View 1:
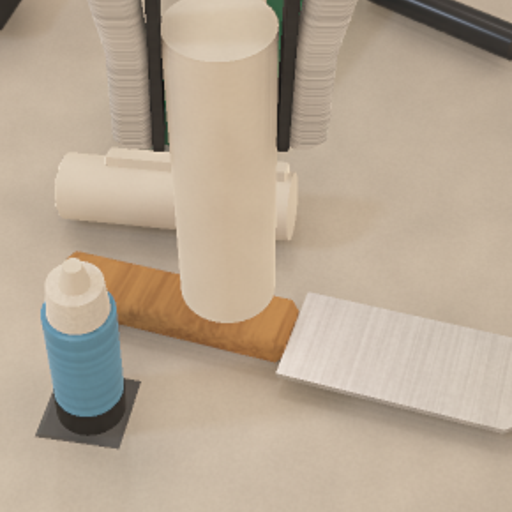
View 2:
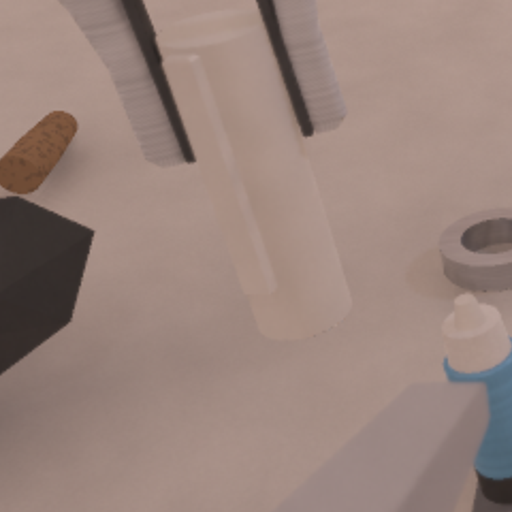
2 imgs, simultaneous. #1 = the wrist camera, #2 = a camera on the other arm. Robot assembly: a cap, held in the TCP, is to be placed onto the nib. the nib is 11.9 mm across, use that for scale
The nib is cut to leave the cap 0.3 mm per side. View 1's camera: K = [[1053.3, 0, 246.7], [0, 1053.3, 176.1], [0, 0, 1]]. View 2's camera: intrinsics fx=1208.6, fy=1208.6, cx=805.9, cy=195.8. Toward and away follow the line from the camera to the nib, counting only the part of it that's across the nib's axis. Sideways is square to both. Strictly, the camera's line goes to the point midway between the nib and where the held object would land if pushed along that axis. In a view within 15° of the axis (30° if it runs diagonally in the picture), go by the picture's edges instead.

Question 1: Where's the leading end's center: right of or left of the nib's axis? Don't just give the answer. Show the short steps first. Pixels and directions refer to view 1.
Leading end at [228, 286], nib at [72, 265]
Gap along the axis ≈ 1.5 mm
Pushed straight on, it lands at [228, 292]
Its miss has a component of 154.0 px right
Scale that way ≈ 5.69 px/mm
Offset = 154.0 / 5.69 = 27.1 mm
So: Right
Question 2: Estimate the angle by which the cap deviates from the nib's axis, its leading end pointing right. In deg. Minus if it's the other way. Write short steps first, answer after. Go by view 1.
Leading end at [228, 286]
50 mm back along its center line: [220, 59]
If it were straight, that would be at [232, 59]
The difference has a component of 12.4 px left
At about 7.08 px/mm, that's 12.4 / 7.08 = 1.8 mm
Its back end leans asin(1.8 / 50) = 2° that way, so its leading end points right
So: 2
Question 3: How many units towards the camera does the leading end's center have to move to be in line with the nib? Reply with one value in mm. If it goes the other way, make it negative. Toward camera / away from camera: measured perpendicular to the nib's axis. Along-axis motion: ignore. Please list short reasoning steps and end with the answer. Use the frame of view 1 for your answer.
View 1: leading end at [228, 286], nib at [72, 265]
View 2: leading end at [306, 314], nib at [464, 299]
Let g be the gap along the axis, d the offset away from view 1's camera, and s the offset to the right in view 1
s ≈ 27.1 mm
In view 1 it looks -7.7 mm out along the axis: 0.66 g + 0.75 d - 0.08 s = -7.7
In view 2 it looks 5.4 mm out along the axis: 0.85 g - 0.53 d - 0.01 s = 5.4
Solving: g = 1.3 mm, d = -8.6 mm
So: -8.6
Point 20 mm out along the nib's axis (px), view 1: [61, 186]
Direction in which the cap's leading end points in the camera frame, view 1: [0.01, 0.71, 0.70]
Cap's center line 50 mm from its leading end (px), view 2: [222, 62]
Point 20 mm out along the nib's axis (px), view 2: [436, 206]
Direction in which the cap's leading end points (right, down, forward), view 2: [0.07, 0.87, 0.49]
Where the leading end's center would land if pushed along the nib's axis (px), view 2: [308, 321]
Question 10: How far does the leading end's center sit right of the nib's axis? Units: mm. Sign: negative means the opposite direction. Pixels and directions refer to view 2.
-26.7
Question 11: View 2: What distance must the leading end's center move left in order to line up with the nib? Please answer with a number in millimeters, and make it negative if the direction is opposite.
-26.7
